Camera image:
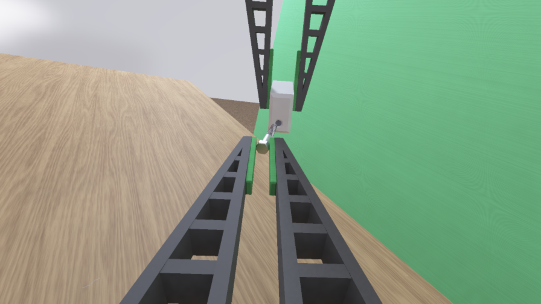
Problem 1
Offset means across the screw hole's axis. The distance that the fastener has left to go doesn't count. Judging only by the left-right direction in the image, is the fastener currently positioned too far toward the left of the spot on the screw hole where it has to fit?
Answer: Yes
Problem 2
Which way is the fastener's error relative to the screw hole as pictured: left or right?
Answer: Left
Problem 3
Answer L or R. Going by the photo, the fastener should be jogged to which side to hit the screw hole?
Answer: R
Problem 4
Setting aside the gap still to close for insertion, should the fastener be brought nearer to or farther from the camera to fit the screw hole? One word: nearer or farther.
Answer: farther
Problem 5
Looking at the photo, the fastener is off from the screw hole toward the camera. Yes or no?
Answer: Yes
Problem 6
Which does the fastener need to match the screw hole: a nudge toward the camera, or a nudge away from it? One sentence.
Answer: It needs a nudge away from the camera.
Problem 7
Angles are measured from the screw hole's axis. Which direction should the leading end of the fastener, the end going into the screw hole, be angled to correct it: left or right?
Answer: left
